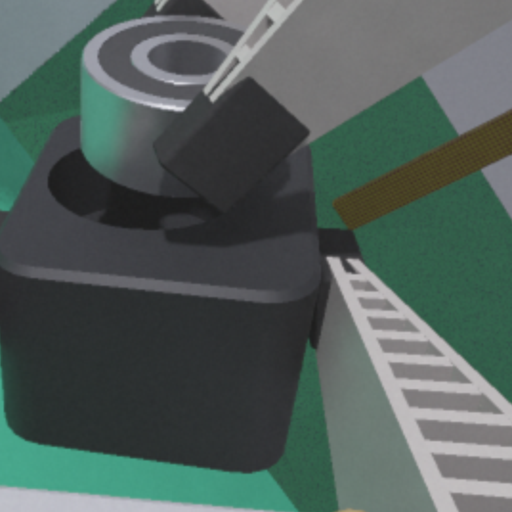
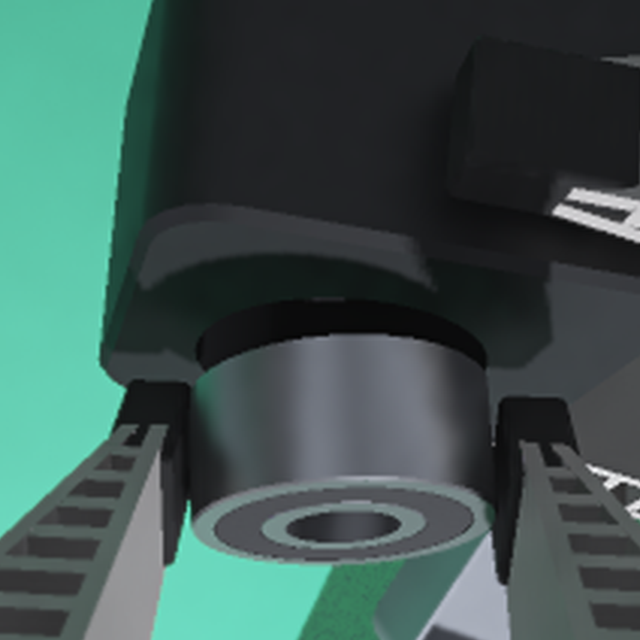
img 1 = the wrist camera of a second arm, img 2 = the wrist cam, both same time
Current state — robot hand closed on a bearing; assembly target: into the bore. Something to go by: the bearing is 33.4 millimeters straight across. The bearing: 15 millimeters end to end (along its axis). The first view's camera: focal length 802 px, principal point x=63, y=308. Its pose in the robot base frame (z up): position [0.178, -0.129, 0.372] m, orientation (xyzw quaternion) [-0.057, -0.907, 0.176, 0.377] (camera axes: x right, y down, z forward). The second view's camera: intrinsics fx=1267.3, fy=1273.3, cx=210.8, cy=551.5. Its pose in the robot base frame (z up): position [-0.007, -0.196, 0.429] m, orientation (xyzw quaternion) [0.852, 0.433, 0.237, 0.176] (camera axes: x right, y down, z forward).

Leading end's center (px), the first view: x=178, y=141
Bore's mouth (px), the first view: x=145, y=178
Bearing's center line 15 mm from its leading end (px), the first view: x=187, y=57
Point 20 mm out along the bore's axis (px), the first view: x=150, y=66
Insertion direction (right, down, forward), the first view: [0.02, 0.80, 0.60]
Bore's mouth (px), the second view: x=339, y=362
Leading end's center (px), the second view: x=336, y=398
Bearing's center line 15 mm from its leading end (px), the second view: x=342, y=526
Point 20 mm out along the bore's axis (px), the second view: x=330, y=526
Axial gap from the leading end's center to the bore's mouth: 6.7 mm
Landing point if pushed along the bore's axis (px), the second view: x=340, y=343
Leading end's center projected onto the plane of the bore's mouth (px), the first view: x=175, y=177

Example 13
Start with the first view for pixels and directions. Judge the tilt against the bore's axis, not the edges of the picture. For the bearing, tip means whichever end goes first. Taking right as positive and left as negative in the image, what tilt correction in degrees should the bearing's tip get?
2°

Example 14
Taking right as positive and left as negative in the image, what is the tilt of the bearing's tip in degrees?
-2°

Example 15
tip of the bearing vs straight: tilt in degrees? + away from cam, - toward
+5°

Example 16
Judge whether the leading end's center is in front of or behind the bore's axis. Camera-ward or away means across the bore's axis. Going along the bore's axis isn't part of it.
Behind

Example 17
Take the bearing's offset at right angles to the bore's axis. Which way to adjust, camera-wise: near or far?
Near.

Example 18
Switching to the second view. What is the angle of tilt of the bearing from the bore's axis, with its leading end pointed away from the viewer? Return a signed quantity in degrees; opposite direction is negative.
1
